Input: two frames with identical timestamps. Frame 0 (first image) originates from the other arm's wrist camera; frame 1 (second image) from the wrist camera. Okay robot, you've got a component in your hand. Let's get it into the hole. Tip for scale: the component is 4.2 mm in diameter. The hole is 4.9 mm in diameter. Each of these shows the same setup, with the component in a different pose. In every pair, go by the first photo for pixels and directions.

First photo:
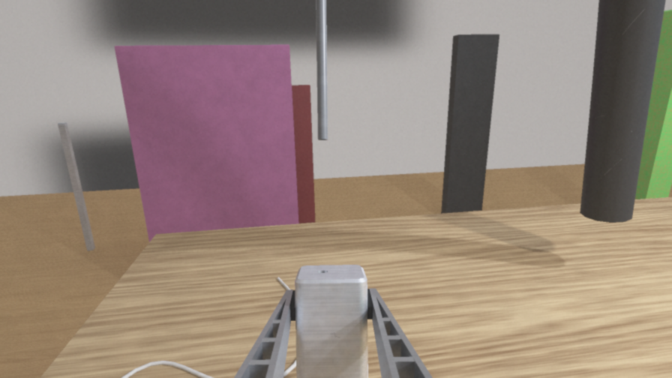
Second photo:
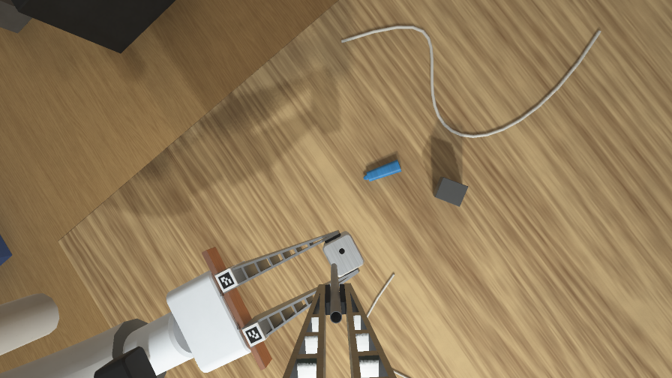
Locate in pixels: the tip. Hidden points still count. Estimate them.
[322, 139]
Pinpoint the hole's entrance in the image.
[322, 271]
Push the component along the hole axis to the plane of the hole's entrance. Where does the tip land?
[324, 276]

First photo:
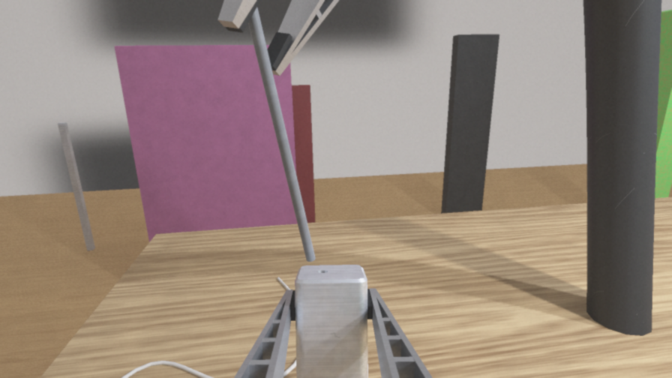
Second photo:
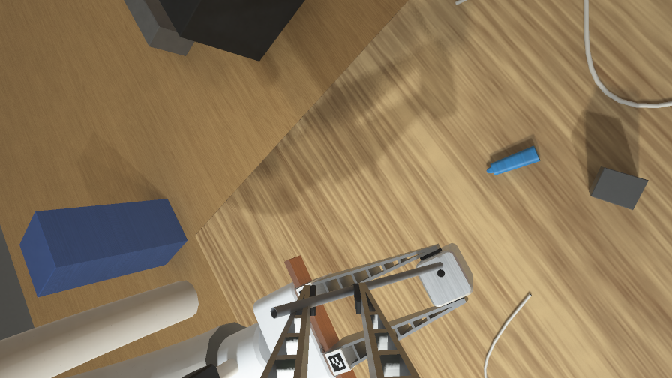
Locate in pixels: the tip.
[310, 259]
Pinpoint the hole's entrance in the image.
[322, 271]
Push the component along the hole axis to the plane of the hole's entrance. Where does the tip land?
[311, 270]

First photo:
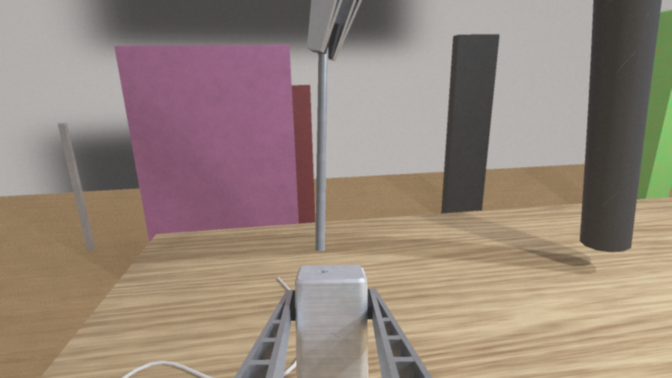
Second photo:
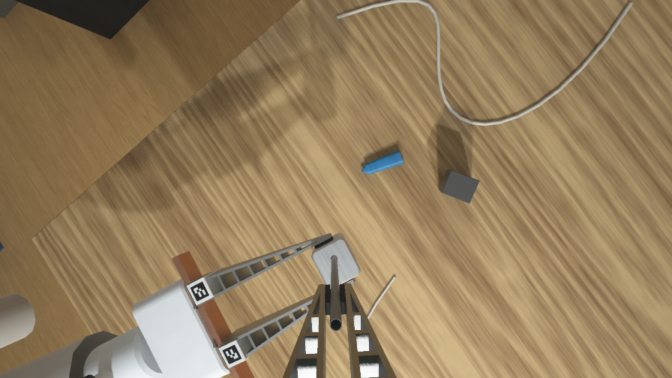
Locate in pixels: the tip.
[319, 250]
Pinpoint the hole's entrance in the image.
[322, 271]
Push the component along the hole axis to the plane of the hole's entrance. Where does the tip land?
[320, 271]

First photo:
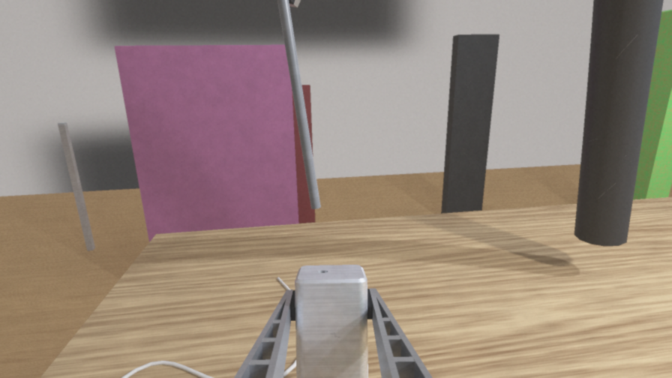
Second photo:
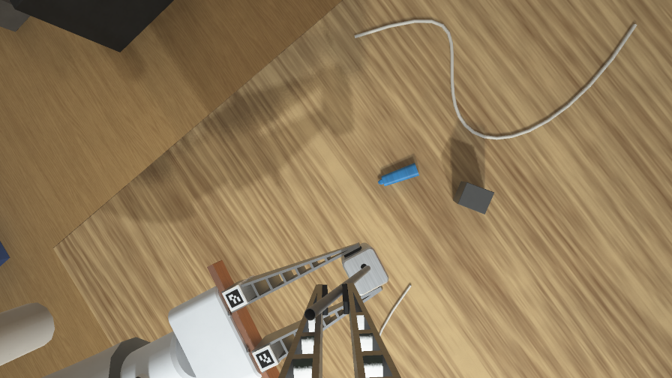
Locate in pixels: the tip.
[316, 207]
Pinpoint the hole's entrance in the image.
[322, 271]
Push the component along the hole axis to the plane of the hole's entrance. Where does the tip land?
[316, 270]

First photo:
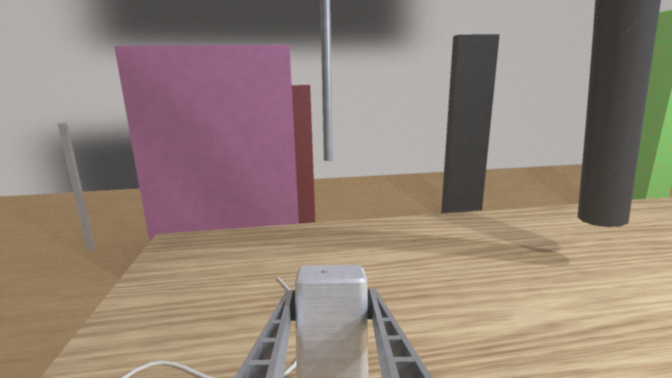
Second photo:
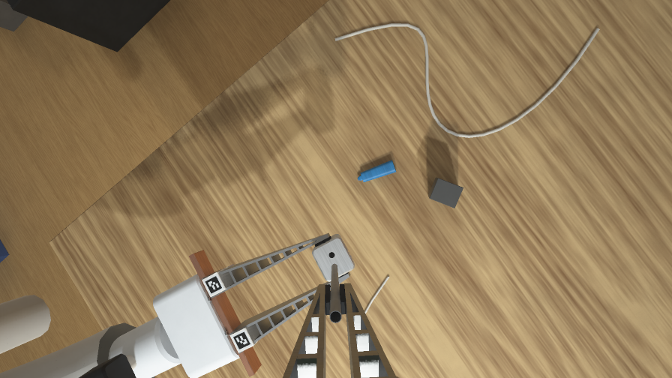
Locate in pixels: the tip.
[328, 160]
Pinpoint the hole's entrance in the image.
[322, 271]
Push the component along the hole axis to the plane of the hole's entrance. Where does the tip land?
[329, 271]

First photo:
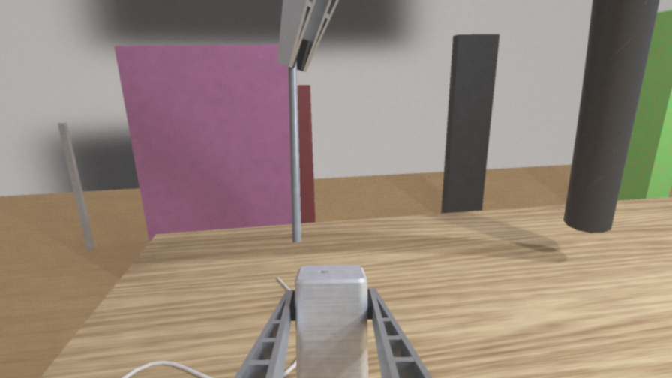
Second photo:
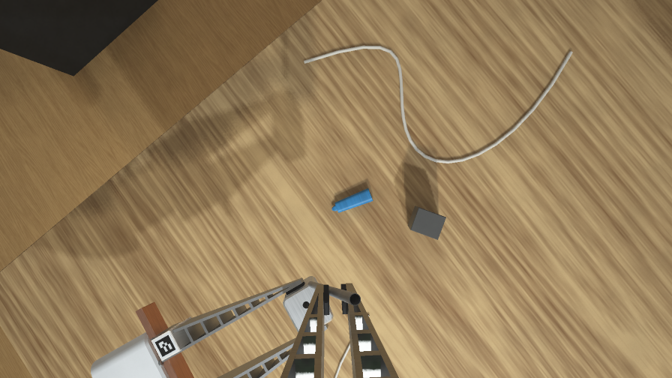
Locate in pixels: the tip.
[296, 241]
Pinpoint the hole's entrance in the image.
[322, 271]
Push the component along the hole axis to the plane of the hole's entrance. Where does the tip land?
[297, 266]
